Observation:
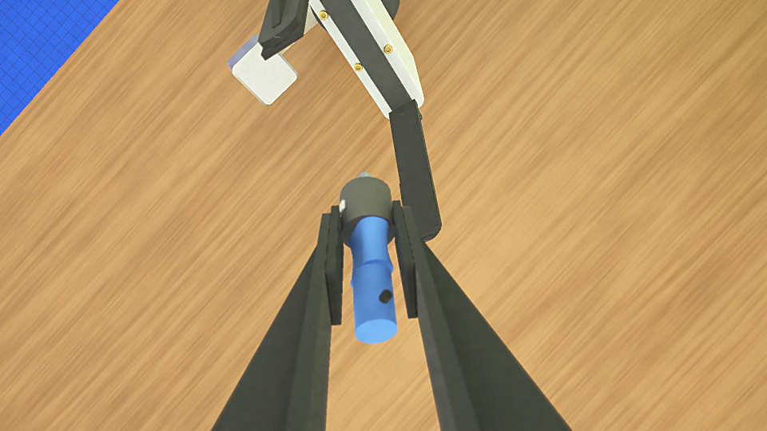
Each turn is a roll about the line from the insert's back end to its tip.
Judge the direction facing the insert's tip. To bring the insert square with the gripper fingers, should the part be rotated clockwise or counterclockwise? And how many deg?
clockwise, 26°
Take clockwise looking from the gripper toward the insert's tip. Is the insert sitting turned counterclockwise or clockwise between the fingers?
clockwise
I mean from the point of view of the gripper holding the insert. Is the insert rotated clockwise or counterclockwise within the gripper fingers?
clockwise
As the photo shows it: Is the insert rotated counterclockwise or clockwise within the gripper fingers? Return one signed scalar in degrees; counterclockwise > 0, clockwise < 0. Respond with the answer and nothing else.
-26
